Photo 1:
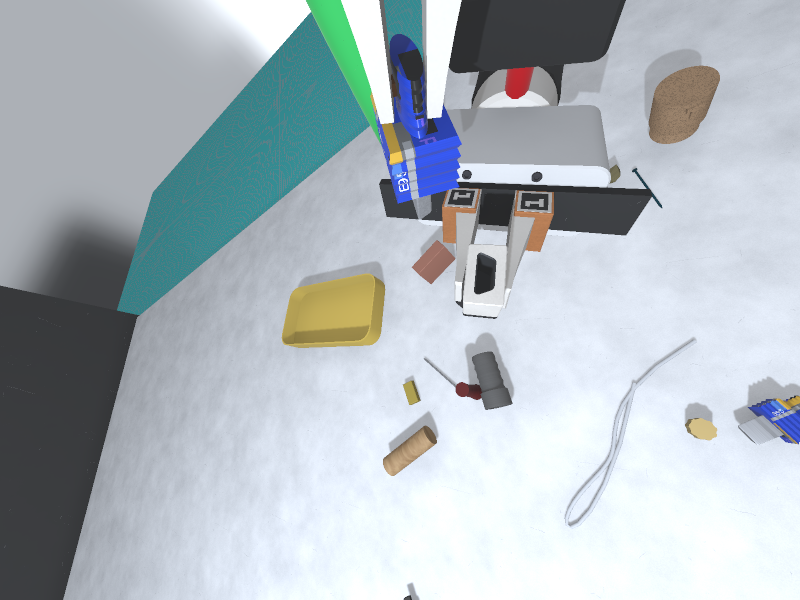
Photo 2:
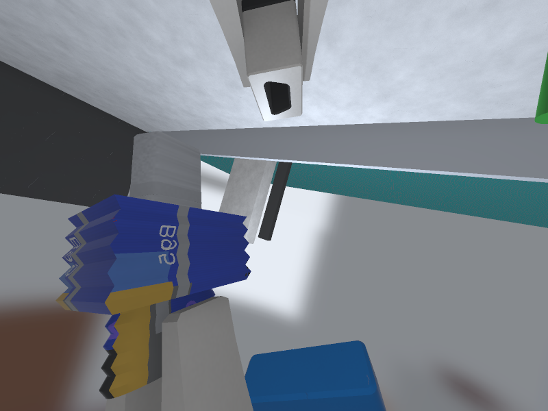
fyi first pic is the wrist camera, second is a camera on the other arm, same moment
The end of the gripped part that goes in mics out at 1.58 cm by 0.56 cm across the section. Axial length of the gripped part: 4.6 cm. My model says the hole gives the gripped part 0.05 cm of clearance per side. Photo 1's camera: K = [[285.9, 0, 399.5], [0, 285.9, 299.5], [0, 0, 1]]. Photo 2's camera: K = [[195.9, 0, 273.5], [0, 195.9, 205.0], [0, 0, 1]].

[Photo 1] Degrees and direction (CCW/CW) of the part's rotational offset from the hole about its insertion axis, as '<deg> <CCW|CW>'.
22.2 CCW
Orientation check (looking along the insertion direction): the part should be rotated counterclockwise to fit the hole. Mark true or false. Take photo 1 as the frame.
False
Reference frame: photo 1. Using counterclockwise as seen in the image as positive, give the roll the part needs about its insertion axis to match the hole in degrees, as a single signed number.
-22.2
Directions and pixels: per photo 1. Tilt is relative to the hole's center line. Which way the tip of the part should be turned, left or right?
It should be turned to the right.
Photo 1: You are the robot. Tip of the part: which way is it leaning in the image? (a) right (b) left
b
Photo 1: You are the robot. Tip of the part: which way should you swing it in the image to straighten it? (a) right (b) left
a
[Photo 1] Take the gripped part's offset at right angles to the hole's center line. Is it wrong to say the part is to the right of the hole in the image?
Yes
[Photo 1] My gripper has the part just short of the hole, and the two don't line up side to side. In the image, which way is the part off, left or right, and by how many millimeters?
Left, 22.7 mm
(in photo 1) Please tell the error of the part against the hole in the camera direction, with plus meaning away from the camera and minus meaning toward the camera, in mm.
+22.3 mm
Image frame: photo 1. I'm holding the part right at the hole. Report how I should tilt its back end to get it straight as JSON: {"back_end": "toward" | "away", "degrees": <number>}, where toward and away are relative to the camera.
{"back_end": "toward", "degrees": 7.9}
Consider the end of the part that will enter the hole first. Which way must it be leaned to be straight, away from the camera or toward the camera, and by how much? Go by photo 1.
Away from the camera, 7.9°
